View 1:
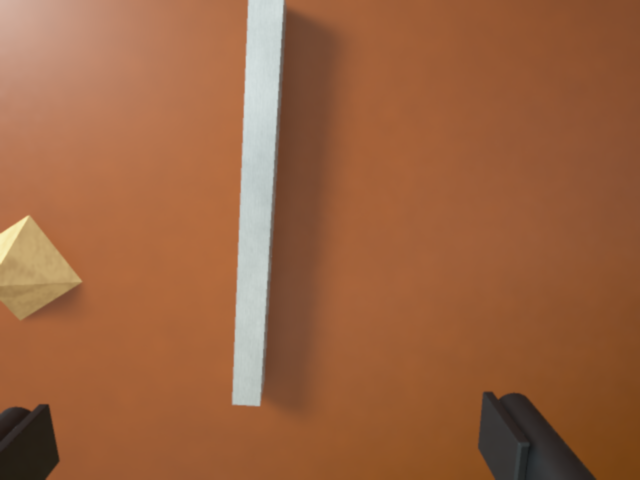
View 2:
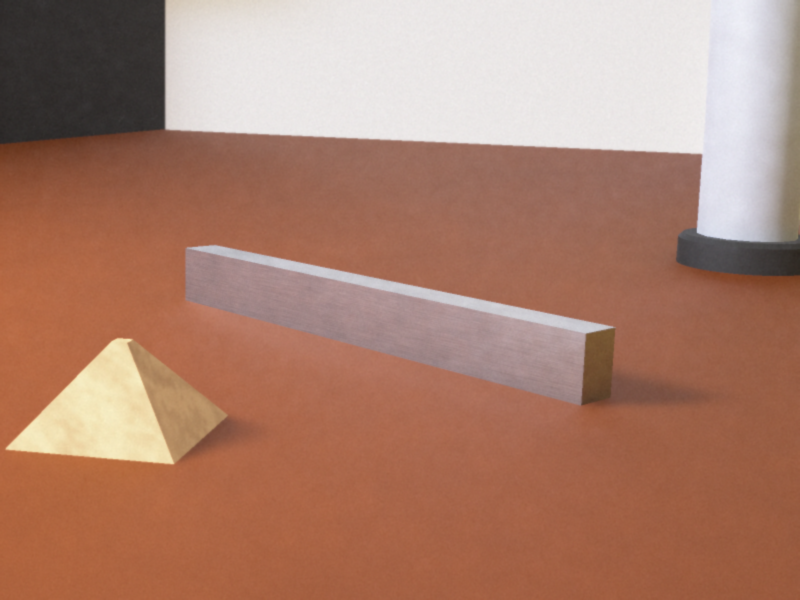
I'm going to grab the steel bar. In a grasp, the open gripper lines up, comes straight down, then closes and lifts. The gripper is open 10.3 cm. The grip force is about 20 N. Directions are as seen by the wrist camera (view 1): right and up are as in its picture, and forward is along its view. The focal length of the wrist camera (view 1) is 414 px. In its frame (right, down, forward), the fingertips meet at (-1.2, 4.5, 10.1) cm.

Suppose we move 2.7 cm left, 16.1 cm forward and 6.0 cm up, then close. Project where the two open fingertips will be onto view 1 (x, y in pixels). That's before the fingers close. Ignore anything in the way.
(175, 218) and (339, 215)

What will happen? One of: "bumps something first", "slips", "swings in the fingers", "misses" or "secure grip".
secure grip
